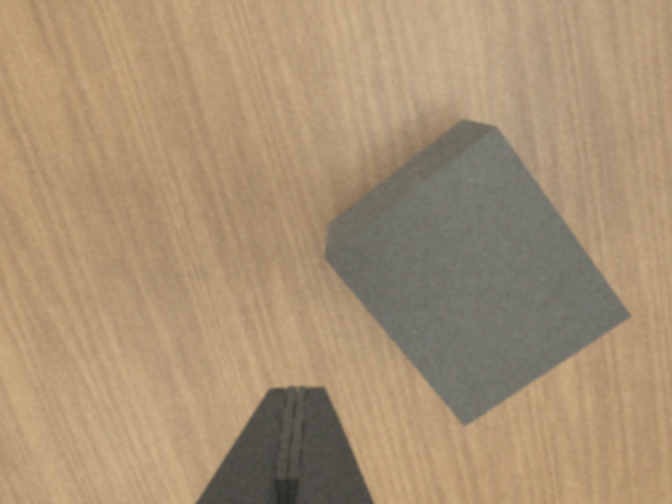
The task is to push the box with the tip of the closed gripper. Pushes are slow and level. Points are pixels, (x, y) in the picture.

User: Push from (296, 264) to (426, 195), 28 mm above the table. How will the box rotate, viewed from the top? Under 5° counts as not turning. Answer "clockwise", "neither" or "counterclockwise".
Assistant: clockwise
